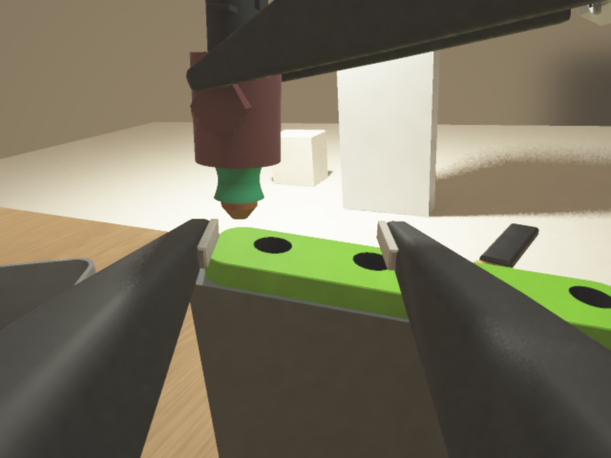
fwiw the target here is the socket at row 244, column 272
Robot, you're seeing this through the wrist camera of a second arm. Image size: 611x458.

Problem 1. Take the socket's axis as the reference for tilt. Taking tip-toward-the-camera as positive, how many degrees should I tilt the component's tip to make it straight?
-5 degrees
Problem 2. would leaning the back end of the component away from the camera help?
no
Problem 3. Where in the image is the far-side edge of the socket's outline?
(272, 236)
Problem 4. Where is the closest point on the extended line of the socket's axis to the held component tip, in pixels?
(274, 214)
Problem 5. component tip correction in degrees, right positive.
-3
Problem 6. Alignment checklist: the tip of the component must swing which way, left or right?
left
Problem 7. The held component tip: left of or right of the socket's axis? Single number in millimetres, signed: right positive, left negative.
-10.8
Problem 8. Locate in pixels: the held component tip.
(239, 217)
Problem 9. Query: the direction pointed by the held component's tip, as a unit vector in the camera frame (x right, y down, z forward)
[-0.02, 0.95, 0.32]
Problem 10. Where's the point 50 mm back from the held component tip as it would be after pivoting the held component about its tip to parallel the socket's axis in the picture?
(245, 41)
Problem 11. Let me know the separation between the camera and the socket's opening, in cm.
15.1 cm
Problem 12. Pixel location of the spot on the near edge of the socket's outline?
(273, 253)
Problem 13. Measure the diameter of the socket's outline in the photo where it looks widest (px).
39 px
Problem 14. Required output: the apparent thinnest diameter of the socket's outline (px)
17 px
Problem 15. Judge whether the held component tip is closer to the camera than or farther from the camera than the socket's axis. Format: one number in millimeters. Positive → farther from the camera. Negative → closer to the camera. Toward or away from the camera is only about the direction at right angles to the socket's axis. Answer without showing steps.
-4.0
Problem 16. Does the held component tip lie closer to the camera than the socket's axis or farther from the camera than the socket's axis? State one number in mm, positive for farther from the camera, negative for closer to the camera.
-4.0
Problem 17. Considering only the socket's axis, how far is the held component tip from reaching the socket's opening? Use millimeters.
10.7 mm
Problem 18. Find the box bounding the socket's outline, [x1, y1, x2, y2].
[253, 236, 292, 253]
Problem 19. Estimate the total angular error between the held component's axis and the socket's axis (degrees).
6°
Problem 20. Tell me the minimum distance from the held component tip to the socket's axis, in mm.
11.5 mm
